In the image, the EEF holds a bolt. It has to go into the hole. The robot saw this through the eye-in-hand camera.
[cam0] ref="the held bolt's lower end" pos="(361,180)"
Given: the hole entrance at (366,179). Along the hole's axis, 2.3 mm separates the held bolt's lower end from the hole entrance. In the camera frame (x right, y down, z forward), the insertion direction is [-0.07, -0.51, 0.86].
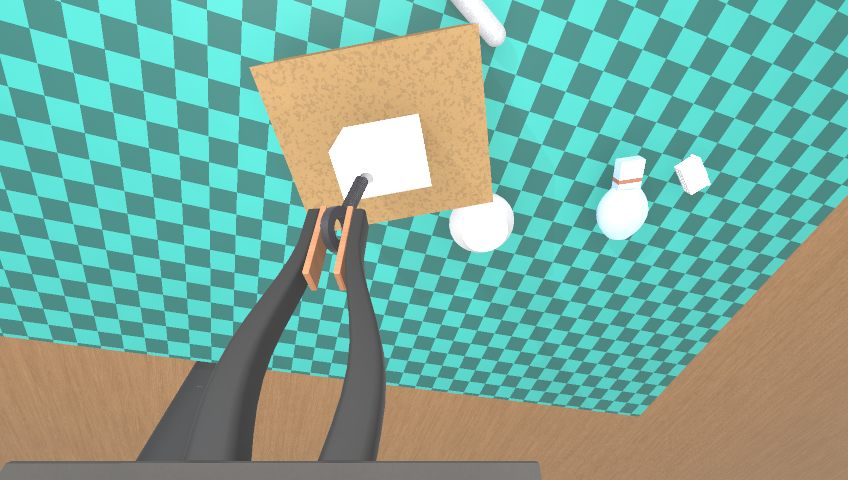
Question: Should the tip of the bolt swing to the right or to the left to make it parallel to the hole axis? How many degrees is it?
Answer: 8 degrees left
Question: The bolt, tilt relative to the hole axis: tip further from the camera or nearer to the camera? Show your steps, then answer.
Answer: Tip at (361,180)
30 mm back along its center line: (337,230)
If it were straight, that would be at (353,210)
The difference has a component of 26.0 px further from the camera
At about 2.32 px/mm, that's 26.0 / 2.32 = 11.2 mm
Its rear end leans asin(11.2 / 30) = 22° that way, so its tip points nearer to the camera
So: nearer
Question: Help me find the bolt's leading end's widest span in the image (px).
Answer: 13
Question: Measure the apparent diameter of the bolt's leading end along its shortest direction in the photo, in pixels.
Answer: 9
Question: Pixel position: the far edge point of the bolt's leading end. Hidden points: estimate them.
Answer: (361,185)
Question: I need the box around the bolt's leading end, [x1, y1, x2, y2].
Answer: [355, 175, 368, 185]
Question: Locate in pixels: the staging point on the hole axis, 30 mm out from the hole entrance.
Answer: (359,208)
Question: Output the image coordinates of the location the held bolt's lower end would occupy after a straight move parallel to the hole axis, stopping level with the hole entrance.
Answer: (362,178)
